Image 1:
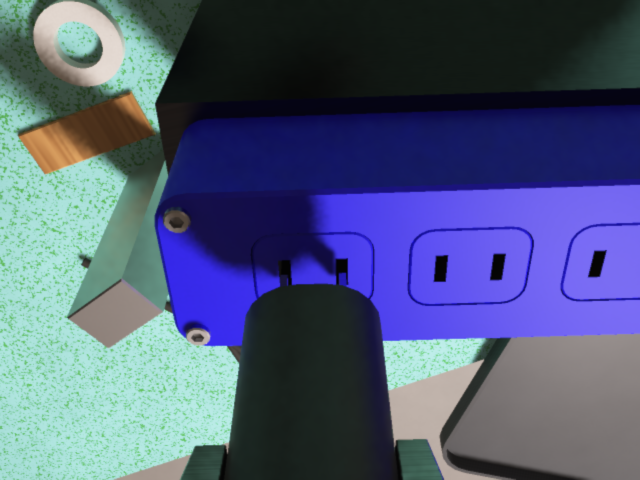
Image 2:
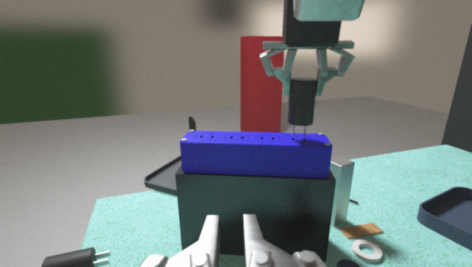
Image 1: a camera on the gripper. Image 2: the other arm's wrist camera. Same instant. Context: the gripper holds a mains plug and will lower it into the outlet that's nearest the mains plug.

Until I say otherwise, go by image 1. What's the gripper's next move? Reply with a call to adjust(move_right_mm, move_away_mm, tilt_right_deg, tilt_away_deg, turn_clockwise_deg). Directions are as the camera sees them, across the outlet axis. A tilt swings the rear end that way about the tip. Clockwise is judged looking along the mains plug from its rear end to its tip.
adjust(-0.1, -0.5, 0, 0, 0)
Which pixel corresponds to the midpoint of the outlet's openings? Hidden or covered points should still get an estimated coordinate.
(313, 272)
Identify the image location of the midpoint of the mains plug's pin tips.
(313, 284)
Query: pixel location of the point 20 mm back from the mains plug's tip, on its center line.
(313, 348)
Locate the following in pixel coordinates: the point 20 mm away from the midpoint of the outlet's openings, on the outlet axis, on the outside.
(313, 334)
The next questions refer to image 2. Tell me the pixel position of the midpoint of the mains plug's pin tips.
(298, 136)
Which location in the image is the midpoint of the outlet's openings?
(298, 139)
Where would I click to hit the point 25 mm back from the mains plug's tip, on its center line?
(300, 114)
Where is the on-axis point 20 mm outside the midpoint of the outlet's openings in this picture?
(299, 121)
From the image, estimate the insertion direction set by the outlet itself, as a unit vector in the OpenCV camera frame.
[0.01, 0.95, 0.31]
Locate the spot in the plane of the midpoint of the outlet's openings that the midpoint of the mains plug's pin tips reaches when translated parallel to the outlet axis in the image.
(298, 139)
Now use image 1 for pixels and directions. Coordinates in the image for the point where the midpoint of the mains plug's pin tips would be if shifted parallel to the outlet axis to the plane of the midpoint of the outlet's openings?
(313, 274)
